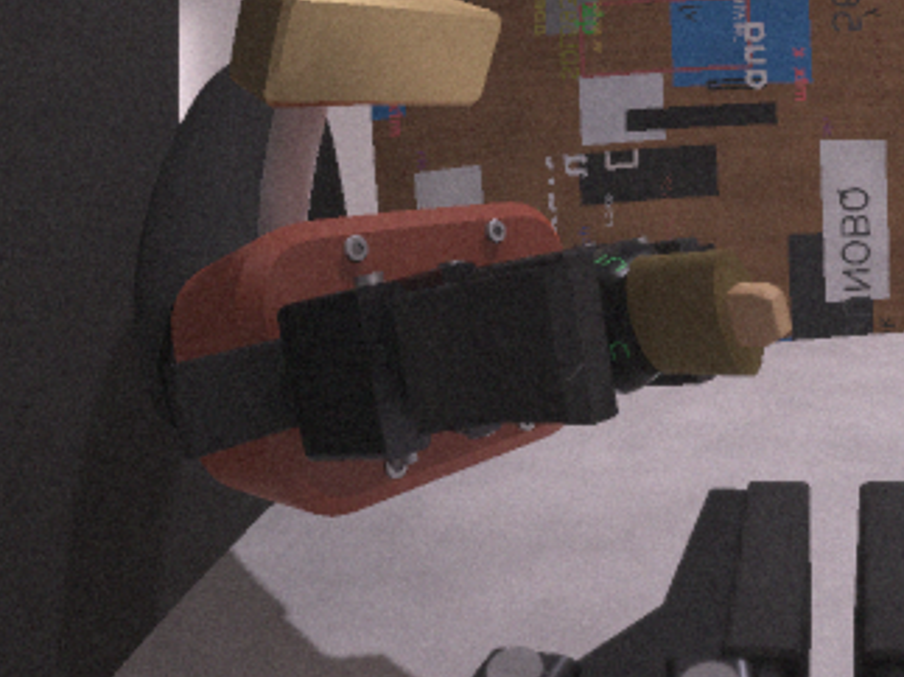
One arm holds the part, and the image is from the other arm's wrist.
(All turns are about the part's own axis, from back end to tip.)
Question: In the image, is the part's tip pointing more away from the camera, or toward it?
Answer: Toward

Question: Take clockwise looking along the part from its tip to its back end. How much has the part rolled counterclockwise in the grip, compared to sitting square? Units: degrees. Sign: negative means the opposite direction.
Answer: +17
